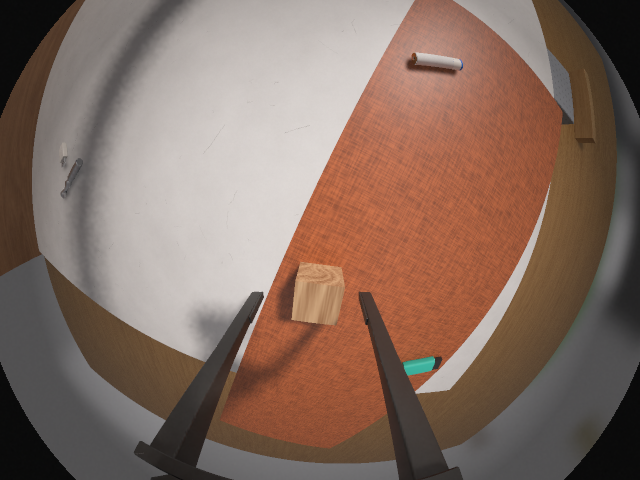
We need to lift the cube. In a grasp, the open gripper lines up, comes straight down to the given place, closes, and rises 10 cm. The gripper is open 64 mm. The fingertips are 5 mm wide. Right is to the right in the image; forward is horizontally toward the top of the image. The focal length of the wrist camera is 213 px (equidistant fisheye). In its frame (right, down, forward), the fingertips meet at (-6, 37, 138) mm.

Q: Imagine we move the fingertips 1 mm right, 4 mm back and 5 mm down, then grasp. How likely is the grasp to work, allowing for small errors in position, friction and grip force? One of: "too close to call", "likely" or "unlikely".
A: likely
